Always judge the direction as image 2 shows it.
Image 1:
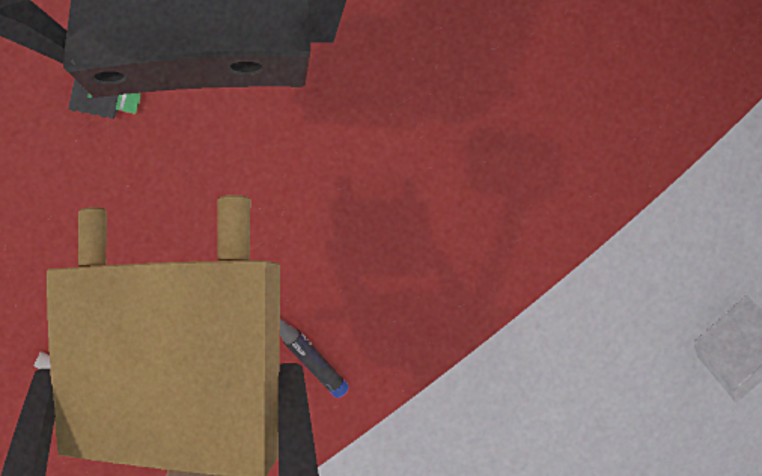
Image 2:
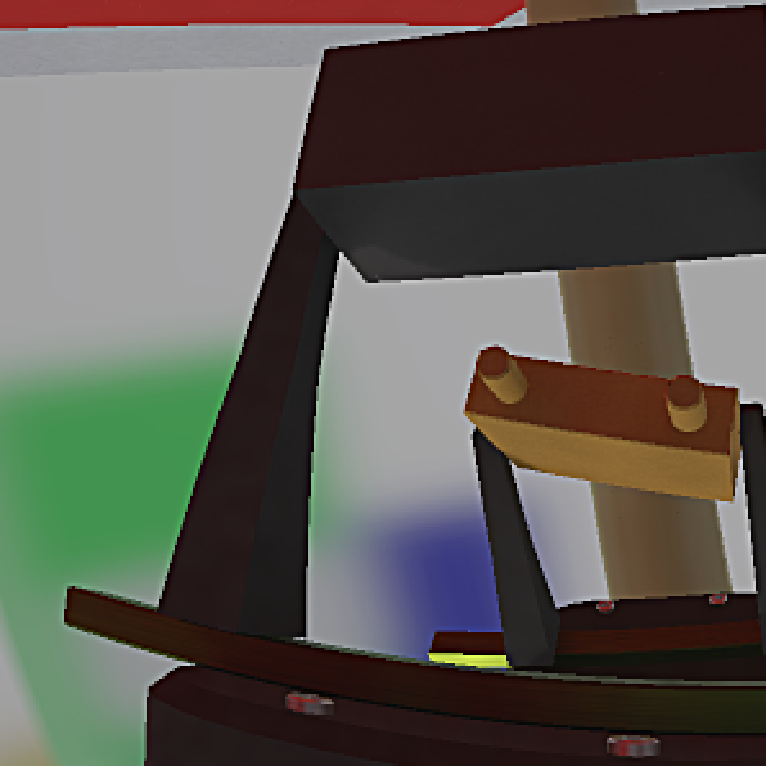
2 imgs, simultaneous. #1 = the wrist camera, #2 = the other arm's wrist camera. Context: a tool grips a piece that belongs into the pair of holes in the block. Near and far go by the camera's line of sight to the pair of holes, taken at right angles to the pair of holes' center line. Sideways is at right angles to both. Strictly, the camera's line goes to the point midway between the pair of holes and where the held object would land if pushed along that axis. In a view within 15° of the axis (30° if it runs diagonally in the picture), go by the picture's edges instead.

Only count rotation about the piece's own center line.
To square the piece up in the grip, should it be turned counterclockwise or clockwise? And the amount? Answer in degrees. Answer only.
counterclockwise, 13 degrees
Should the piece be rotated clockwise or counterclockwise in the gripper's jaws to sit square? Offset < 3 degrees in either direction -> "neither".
counterclockwise
